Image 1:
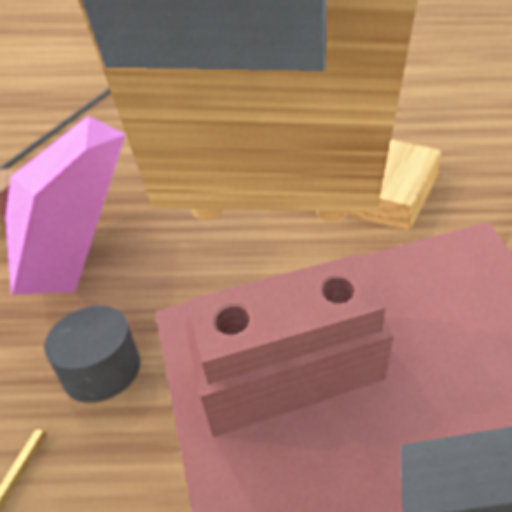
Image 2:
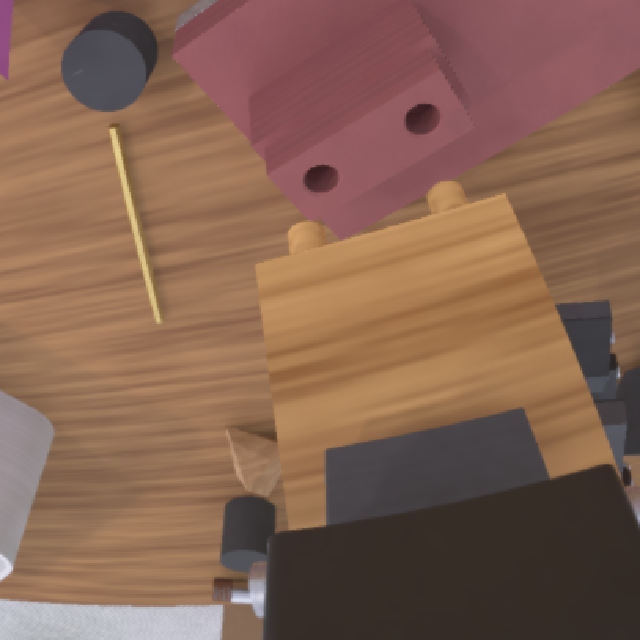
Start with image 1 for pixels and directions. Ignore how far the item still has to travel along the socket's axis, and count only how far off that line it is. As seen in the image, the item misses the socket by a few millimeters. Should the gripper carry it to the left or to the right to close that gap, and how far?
To the right, 2.0 mm
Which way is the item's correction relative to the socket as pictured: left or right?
Right
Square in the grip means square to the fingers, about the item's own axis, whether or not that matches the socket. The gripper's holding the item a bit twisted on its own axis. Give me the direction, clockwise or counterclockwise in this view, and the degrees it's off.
Counterclockwise, 2°
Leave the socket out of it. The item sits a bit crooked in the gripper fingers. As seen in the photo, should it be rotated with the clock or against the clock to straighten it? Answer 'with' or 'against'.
with
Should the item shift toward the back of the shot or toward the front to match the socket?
Toward the front
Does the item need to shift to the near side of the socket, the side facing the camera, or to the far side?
near
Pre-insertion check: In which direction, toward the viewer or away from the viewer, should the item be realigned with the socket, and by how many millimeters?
Toward the viewer, 5.8 mm
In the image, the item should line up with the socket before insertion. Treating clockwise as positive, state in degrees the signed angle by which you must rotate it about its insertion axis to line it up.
-19°
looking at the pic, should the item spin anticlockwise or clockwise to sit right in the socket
anticlockwise
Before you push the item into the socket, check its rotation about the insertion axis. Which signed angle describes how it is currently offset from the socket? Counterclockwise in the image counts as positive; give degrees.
-19°
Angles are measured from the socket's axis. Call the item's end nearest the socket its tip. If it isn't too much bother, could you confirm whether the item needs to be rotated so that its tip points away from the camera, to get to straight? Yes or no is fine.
No
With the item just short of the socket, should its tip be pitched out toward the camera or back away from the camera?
Out toward the camera
